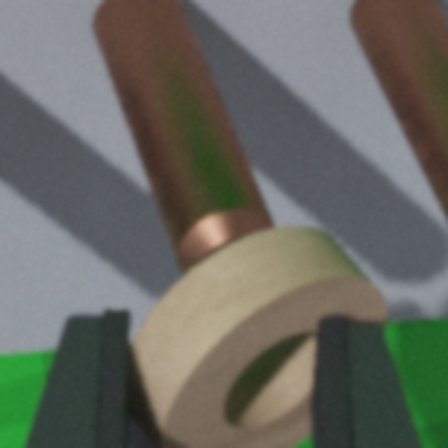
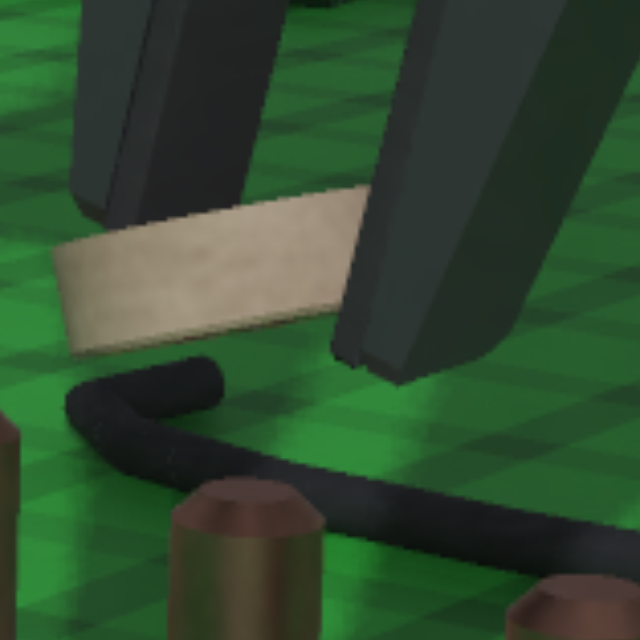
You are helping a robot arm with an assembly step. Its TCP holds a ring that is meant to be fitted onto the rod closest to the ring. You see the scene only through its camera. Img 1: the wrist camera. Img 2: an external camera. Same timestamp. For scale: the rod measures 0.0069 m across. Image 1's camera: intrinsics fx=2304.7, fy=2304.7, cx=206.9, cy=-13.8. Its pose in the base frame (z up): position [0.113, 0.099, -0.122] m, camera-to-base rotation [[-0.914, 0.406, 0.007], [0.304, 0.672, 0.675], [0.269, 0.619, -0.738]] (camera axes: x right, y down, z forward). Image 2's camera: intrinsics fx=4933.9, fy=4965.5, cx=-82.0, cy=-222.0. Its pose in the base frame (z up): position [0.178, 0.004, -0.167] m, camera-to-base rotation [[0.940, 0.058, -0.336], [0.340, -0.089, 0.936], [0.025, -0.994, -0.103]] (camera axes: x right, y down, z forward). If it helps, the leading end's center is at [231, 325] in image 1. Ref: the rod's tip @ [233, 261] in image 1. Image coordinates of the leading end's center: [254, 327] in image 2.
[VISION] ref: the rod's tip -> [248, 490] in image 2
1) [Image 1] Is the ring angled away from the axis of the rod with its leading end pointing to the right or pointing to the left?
left
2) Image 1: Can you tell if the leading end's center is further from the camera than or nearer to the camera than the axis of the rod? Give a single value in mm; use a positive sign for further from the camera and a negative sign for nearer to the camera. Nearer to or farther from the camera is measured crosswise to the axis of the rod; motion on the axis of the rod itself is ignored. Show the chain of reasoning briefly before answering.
Image 1: leading end at [231, 325], rod at [233, 261]
Image 2: leading end at [254, 327], rod at [248, 490]
Let g be the gap along the axis, d the offset away from image 1's camera, and s the offset to the right in image 1
s ≈ -1.5 mm
In image 1 it looks 3.5 mm out along the axis: 0.75 g + 0.66 d = 3.5
In image 2 it looks 7.0 mm out along the axis: 0.97 g + 0.23 d + 0.08 s = 7.0
Solving: g = 8.3 mm, d = -4.2 mm
Answer: -4.2
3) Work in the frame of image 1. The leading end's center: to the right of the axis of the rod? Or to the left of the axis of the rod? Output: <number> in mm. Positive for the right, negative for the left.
-1.5
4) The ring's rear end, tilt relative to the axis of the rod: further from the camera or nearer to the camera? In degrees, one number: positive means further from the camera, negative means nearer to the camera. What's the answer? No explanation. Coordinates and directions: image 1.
8
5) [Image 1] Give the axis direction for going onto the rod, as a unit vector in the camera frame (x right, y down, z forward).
[-0.27, -0.62, 0.74]
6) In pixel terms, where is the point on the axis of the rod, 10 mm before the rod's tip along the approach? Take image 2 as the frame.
[255, 268]
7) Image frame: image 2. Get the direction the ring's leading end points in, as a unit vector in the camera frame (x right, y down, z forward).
[0.18, 0.97, -0.14]
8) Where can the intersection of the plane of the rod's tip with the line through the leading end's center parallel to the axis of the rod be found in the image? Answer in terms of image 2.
[248, 515]
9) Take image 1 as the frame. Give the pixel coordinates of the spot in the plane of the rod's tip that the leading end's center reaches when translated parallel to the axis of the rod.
[195, 230]
